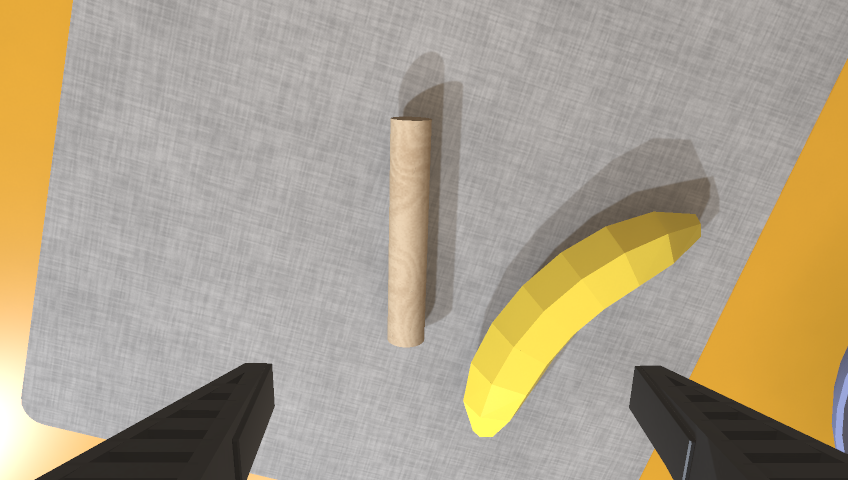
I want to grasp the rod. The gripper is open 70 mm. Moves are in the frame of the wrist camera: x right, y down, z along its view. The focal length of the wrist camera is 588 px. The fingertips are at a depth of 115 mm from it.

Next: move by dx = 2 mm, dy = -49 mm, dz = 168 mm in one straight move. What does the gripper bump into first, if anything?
The table
